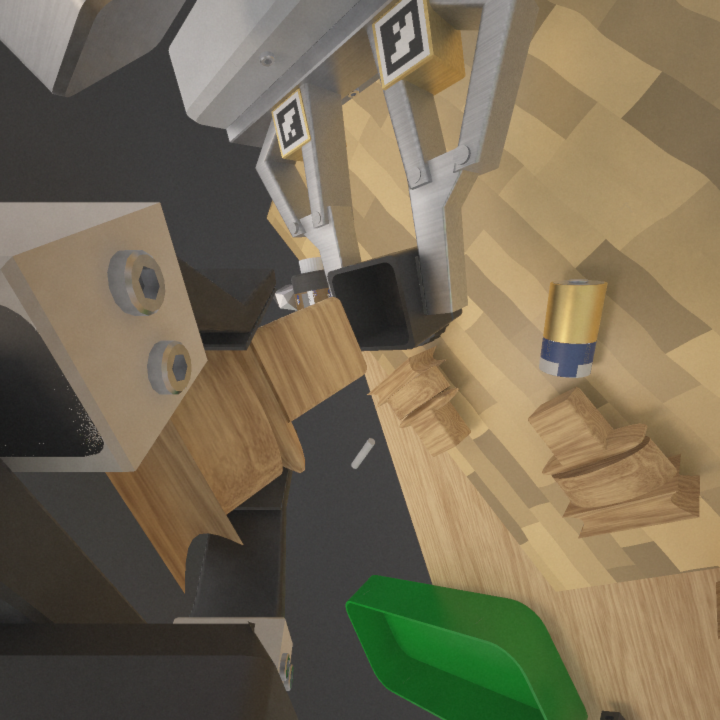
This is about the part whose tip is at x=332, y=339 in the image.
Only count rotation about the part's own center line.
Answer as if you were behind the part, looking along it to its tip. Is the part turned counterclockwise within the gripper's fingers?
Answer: yes
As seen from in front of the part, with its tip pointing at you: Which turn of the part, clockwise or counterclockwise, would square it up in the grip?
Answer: counterclockwise
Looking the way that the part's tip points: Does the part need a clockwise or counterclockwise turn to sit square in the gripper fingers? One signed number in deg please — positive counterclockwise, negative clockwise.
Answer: -30
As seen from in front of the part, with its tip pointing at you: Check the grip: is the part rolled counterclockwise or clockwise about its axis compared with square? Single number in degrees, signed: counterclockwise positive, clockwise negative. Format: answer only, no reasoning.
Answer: -30
